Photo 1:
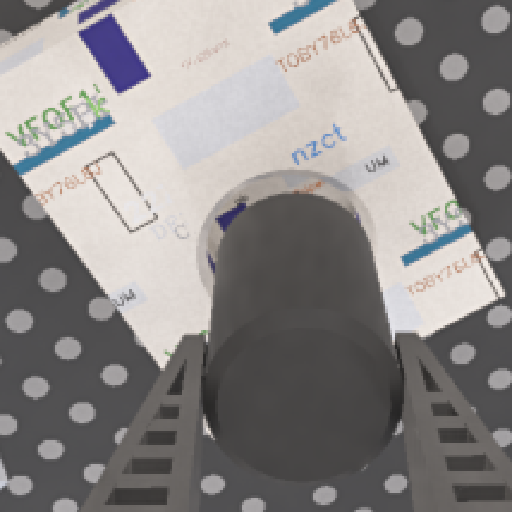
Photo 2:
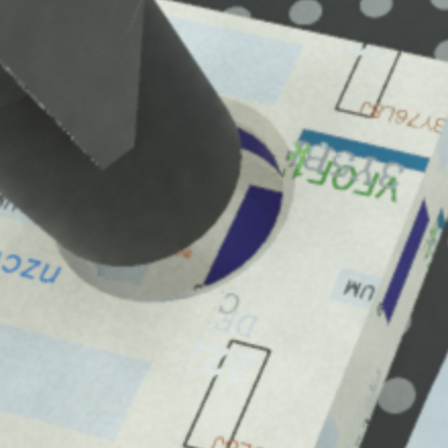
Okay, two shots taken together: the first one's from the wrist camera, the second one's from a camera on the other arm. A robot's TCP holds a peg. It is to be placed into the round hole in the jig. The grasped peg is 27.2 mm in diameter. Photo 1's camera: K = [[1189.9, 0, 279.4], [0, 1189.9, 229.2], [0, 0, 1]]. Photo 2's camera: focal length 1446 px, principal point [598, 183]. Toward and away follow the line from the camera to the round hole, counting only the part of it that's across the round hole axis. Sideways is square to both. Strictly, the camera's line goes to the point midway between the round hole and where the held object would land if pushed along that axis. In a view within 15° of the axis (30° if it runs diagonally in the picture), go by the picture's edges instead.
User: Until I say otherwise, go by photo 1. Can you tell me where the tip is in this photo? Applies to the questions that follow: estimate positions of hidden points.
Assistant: [294, 262]

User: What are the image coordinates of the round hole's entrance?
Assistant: [287, 252]

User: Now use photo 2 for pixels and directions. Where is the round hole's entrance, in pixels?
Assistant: [173, 193]

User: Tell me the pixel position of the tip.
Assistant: [141, 171]

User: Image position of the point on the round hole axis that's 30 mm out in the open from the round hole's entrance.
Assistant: [102, 62]

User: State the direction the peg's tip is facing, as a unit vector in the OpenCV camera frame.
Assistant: [0.03, 0.36, 0.93]

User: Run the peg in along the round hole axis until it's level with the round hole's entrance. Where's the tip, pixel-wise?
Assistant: [159, 202]

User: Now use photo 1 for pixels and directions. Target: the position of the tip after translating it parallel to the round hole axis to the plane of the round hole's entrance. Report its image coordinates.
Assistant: [288, 241]

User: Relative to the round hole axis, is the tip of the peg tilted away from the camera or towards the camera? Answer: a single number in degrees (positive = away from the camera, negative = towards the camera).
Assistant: 9

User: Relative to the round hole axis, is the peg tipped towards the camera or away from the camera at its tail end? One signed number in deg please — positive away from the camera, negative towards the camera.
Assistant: -9

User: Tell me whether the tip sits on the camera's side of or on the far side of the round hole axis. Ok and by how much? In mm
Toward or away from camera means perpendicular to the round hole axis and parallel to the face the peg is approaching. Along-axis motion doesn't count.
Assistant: Camera's side, 2 mm

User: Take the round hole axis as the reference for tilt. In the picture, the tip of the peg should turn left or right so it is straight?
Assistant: left
